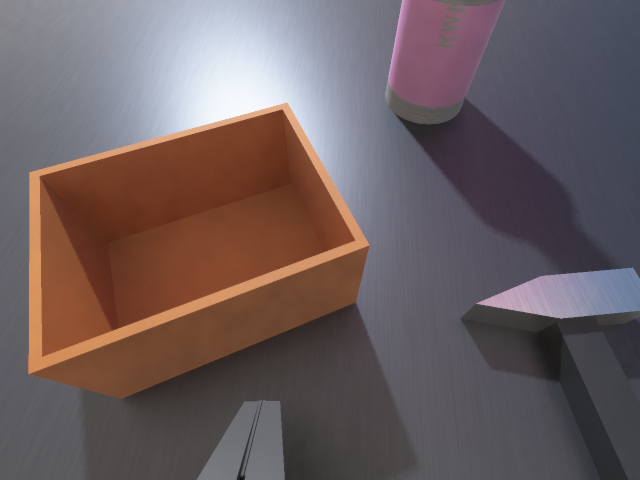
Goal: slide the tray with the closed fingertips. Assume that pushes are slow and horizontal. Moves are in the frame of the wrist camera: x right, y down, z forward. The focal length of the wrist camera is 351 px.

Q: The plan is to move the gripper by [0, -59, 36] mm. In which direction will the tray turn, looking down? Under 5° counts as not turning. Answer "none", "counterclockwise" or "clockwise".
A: counterclockwise
